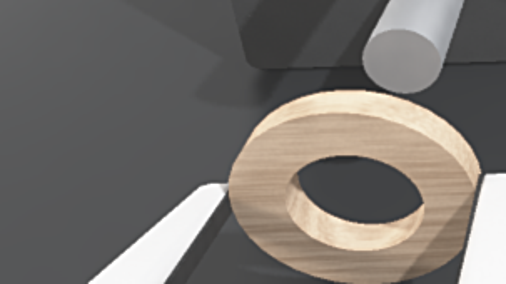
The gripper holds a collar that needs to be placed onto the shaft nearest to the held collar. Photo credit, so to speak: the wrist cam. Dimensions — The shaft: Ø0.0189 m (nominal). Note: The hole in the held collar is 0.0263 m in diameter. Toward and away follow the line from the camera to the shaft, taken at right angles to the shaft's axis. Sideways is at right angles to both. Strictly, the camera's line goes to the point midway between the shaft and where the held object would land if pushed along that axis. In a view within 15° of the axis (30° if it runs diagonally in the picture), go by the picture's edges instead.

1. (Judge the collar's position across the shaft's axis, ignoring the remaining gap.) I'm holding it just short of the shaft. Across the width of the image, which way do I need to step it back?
To the left.

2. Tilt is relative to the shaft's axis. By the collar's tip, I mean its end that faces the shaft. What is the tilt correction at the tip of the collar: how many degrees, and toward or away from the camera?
3° away from the camera

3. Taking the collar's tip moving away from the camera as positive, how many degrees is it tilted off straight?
-3°

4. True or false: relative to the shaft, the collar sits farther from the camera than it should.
True

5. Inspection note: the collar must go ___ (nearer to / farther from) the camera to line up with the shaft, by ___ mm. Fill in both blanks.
Nearer to, 4.1 mm
